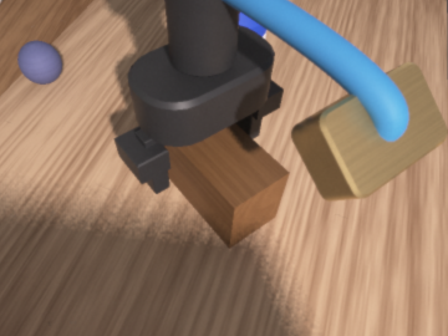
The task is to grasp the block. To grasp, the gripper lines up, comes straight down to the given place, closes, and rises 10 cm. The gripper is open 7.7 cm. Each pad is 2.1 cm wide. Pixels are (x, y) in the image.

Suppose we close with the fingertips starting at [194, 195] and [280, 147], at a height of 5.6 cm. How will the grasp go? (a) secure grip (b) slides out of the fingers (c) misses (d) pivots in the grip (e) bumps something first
a
